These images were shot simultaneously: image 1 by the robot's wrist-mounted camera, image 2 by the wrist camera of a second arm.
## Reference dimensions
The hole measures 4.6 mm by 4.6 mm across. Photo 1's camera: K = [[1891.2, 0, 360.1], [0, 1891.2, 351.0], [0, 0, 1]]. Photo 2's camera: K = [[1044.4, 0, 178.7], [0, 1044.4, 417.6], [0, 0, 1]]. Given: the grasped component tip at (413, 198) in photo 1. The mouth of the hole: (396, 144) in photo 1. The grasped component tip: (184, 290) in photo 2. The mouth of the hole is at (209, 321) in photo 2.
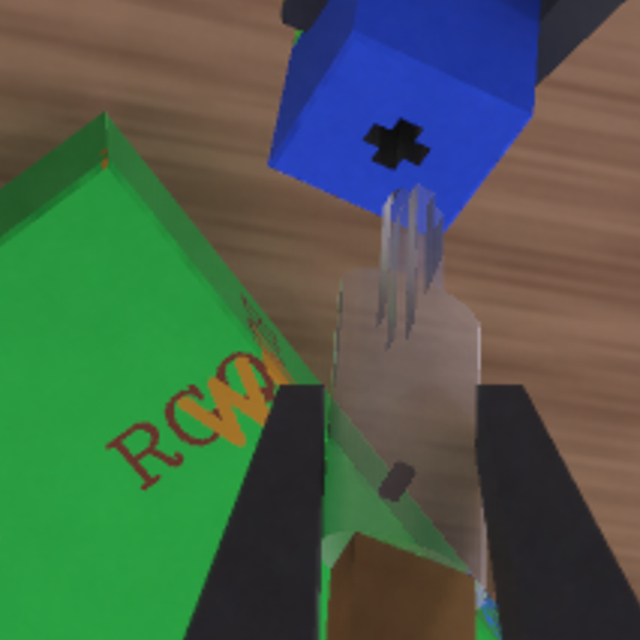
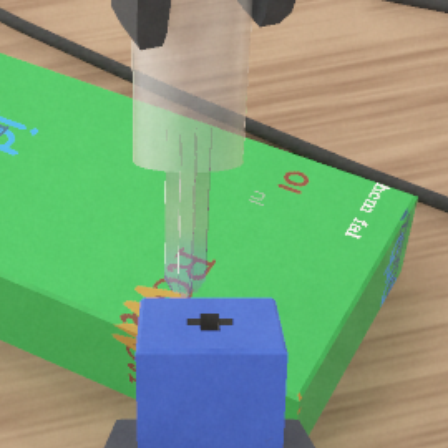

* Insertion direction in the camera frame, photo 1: [0.10, -0.72, 0.69]
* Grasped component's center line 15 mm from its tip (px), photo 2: (188, 147)
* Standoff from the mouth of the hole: 2.7 mm
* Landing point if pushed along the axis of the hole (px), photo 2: (184, 315)
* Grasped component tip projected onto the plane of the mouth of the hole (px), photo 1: (416, 174)
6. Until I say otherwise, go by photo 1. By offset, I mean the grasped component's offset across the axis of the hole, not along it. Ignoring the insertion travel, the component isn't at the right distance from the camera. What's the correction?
Bring it closer to the camera.
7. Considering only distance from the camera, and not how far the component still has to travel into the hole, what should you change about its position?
Move it closer to the camera
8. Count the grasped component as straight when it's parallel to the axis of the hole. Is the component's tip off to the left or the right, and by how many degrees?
The left, 3°
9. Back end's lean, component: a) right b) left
a
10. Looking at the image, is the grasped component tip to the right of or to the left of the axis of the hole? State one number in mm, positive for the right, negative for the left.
+1.7
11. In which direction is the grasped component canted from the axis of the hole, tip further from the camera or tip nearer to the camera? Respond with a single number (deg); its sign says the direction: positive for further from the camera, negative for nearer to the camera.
+10
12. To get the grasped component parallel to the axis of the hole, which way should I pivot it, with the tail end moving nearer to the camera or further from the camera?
Further
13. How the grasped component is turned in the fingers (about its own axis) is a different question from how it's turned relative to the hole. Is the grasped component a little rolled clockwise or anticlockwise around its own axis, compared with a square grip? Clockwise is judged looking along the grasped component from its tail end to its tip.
Clockwise
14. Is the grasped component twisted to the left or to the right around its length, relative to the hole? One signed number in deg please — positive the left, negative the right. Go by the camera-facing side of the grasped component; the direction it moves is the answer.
+2
